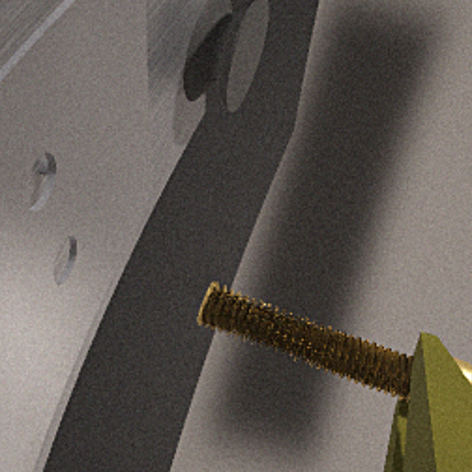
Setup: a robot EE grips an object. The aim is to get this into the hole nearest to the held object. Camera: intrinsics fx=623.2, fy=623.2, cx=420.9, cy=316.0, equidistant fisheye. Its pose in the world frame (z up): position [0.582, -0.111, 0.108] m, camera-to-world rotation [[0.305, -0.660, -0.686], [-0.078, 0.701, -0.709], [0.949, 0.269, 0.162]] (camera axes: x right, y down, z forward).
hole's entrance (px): (65, 260)
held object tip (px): (205, 302)
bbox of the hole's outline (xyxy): [53, 235, 76, 285]
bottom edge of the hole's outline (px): (58, 285)
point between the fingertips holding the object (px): (415, 370)
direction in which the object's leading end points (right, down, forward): [-0.91, -0.35, -0.21]
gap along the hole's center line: 38.3 mm
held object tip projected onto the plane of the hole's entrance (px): (70, 262)

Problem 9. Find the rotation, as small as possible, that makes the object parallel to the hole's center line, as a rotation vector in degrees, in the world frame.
[2, 5, 0]

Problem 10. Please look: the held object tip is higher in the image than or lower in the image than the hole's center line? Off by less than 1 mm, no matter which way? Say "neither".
neither

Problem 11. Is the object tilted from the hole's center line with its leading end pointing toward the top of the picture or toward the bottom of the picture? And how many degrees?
5 degrees up

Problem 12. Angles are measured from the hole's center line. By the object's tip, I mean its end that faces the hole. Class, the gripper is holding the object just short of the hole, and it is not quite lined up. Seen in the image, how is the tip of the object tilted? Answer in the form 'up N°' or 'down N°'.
up 5°

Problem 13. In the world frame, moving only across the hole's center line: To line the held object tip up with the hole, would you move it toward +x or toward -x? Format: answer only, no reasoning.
+x

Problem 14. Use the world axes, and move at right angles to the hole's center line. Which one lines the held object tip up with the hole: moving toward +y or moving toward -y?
+y

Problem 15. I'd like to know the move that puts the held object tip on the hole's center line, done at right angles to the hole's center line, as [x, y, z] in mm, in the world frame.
[2.8, 2.2, 0.0]

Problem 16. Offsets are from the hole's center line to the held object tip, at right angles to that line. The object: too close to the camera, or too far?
Too far

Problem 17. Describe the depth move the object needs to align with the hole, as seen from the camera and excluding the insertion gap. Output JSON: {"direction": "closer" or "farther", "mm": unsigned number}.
{"direction": "closer", "mm": 3.5}

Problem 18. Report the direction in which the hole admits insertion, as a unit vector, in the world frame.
[0.00, 0.00, -1.00]

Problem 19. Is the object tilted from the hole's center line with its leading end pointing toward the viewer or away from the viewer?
toward

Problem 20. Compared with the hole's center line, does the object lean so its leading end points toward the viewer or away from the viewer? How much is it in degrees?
3 degrees toward
